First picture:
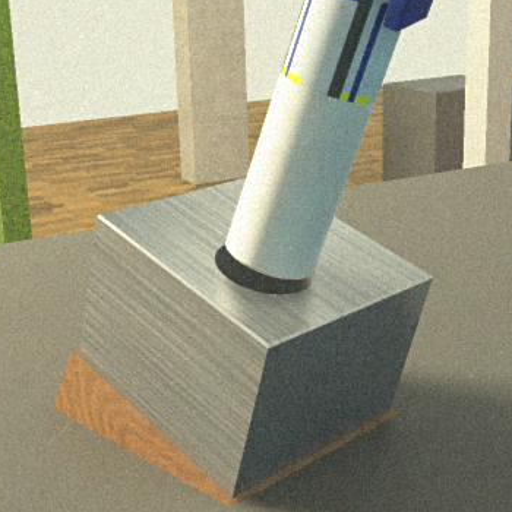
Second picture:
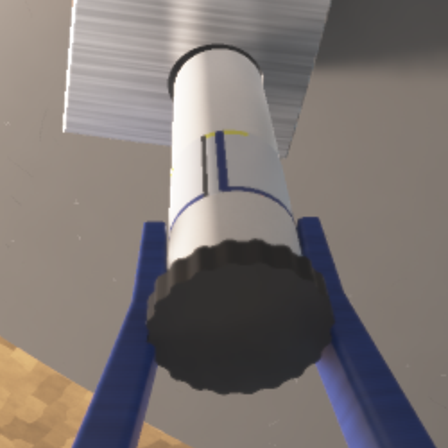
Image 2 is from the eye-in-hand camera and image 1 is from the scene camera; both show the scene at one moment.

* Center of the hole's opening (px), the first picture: (264,265)
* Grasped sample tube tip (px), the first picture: (269,259)
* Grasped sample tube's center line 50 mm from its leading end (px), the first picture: (331,76)
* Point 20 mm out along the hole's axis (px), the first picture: (280,198)
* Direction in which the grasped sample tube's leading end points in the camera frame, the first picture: [-0.28, 0.90, 0.33]
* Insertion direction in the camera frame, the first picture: [-0.17, 0.87, 0.47]
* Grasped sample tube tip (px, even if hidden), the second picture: (218,88)
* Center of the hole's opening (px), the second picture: (215,84)
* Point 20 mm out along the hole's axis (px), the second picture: (217,129)
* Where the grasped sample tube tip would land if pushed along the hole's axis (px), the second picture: (218,83)
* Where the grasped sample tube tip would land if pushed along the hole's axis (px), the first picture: (267,266)
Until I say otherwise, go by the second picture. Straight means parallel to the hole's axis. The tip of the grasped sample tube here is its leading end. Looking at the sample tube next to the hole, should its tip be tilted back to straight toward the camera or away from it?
Its tip should be tilted back toward the camera.
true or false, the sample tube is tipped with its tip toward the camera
false
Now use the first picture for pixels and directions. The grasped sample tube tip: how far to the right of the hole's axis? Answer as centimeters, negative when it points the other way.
+0.08
